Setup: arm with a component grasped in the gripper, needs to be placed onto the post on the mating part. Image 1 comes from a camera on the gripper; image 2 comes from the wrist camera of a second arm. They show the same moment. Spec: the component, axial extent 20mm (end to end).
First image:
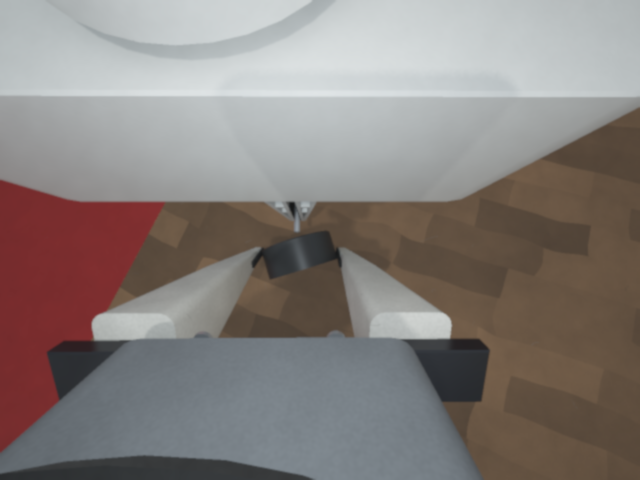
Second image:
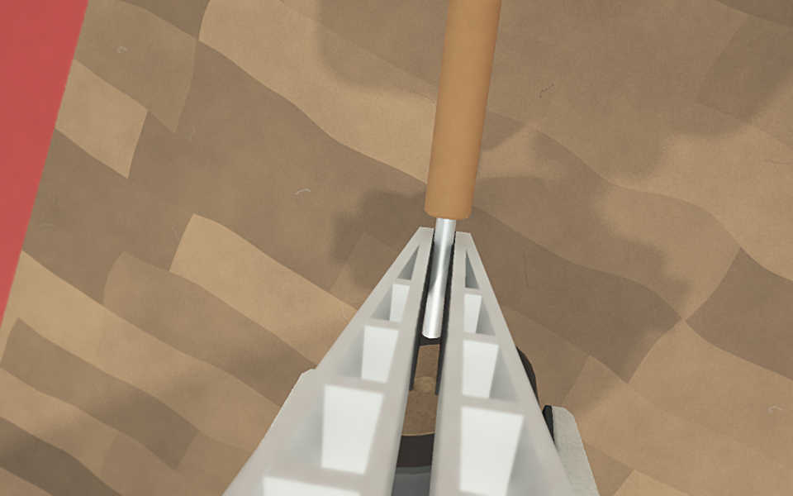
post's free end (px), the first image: (297, 232)
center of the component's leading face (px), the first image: (295, 241)
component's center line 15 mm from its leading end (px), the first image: (302, 262)
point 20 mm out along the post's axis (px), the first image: (296, 259)
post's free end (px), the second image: (431, 333)
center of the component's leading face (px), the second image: (424, 384)
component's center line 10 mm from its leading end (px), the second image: (432, 419)
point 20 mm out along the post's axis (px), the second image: (421, 407)
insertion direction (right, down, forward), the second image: [0.10, -0.95, -0.31]
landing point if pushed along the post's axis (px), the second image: (428, 350)
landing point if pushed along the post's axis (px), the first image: (296, 229)

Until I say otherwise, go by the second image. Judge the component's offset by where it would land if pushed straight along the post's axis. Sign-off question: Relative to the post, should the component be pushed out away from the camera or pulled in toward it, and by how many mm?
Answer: Out away from the camera, 8.0 mm

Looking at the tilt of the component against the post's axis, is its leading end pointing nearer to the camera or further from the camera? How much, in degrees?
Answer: nearer, 7.5 degrees

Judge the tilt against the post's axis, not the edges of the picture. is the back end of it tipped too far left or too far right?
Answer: right
